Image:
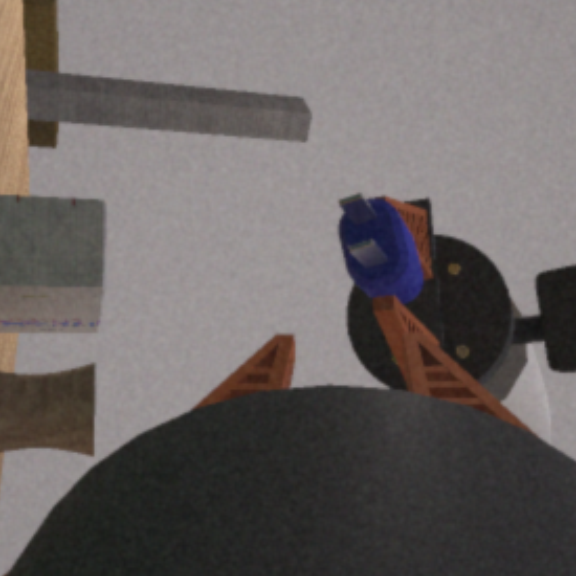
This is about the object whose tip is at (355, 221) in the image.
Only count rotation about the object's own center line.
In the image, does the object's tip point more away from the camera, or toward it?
Toward
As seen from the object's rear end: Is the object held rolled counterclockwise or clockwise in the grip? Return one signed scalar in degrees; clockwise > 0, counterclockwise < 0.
9.0
